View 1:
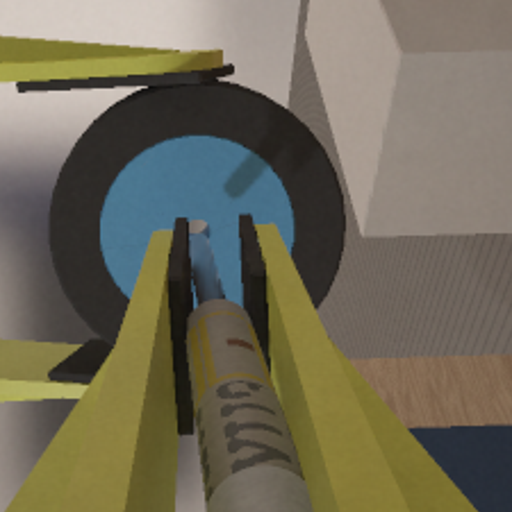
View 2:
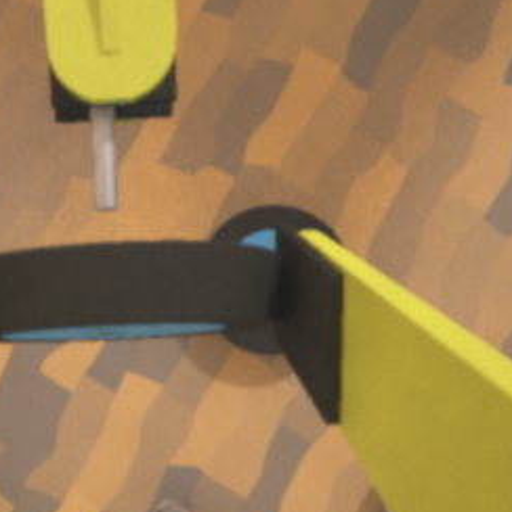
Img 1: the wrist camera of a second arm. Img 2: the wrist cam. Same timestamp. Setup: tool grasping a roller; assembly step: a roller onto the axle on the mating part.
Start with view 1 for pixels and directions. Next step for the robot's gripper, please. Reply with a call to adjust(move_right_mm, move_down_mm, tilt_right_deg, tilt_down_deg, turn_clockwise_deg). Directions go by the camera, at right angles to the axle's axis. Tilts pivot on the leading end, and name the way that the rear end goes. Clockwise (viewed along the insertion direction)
adjust(-0.4, 0.0, 0, 0, 0)
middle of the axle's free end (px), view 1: [198, 244]
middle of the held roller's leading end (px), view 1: [197, 232]
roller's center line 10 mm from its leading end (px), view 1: [194, 222]
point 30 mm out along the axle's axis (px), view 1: [190, 213]
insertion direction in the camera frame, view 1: [0.00, 0.27, -0.96]
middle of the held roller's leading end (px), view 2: [109, 267]
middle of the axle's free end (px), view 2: [106, 209]
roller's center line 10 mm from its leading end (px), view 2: [112, 324]
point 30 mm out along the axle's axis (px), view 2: [114, 383]
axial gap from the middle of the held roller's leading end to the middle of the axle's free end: 10 mm
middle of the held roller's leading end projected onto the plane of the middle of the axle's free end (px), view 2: [106, 209]
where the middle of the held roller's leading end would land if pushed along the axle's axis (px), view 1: [200, 244]
